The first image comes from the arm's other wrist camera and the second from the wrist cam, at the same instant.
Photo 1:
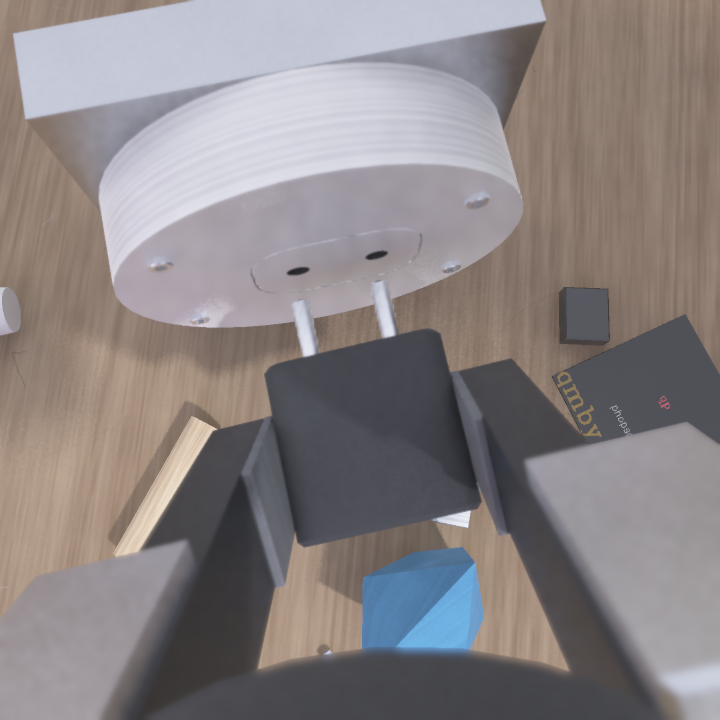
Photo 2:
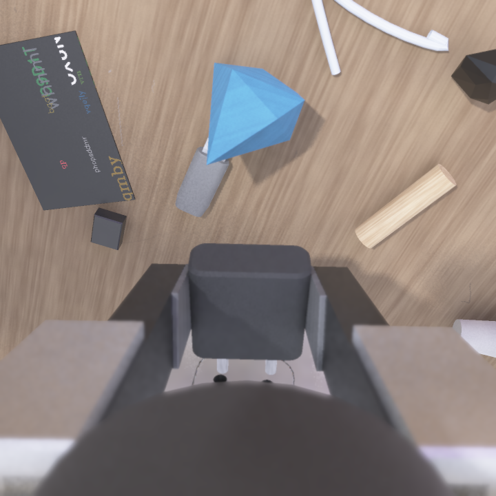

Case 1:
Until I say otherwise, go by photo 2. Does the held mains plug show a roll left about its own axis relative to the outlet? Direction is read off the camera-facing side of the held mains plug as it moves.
no
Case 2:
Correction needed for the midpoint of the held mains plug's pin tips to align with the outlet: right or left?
left
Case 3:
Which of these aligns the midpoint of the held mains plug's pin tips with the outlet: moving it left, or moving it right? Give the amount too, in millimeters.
left, 1.1 mm
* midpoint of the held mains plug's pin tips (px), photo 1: (339, 291)
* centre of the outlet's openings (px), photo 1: (337, 263)
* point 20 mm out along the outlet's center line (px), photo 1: (355, 343)
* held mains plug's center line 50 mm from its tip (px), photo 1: (385, 502)
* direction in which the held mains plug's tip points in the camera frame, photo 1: [-0.21, -0.96, 0.20]
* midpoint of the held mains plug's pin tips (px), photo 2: (246, 370)
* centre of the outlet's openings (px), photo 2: (243, 382)
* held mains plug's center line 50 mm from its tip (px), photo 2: (249, 270)
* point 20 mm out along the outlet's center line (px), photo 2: (244, 347)
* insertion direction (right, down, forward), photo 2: [-0.02, 0.82, 0.58]
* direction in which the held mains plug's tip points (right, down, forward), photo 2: [-0.02, 0.82, 0.58]
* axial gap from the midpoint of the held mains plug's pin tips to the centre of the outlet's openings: 6.9 mm
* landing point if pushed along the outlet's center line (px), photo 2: (246, 382)
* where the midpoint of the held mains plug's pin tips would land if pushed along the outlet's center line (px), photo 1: (332, 264)
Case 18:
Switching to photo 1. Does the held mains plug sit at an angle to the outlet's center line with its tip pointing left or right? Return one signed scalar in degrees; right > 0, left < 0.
0
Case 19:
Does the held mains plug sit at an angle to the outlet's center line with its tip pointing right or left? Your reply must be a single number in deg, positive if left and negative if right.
0
